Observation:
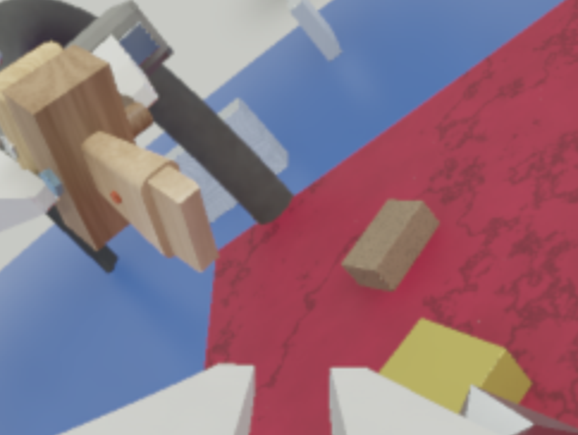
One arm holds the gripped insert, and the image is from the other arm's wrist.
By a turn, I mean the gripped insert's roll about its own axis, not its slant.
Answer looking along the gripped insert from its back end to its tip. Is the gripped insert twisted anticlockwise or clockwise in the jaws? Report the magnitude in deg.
12° anticlockwise
